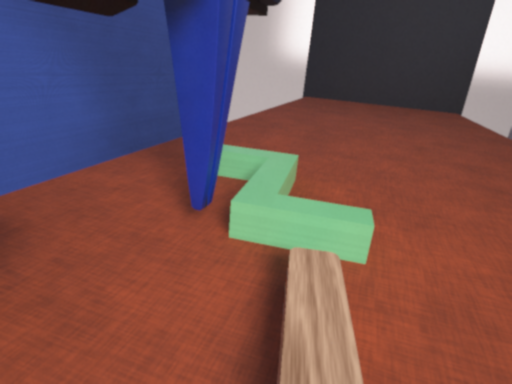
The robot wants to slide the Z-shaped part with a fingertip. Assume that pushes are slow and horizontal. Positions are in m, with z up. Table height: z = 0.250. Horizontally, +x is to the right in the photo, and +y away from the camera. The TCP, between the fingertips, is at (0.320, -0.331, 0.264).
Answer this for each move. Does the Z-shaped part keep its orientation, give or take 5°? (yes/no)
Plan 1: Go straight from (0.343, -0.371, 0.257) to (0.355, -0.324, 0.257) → yes
